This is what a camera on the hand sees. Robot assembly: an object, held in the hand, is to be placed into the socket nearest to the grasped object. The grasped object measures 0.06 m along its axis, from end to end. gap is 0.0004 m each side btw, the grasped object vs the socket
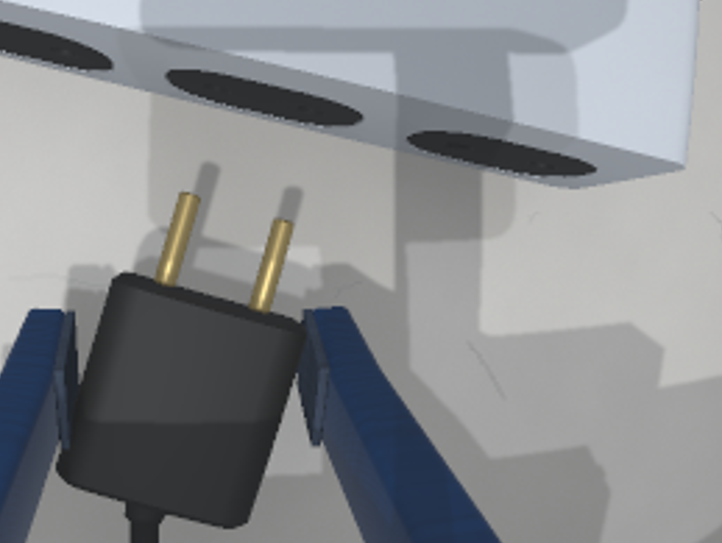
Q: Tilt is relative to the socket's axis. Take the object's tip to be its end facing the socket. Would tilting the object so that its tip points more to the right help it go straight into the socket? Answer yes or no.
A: no
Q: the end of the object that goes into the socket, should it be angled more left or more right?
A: left
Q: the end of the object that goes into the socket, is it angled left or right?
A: right
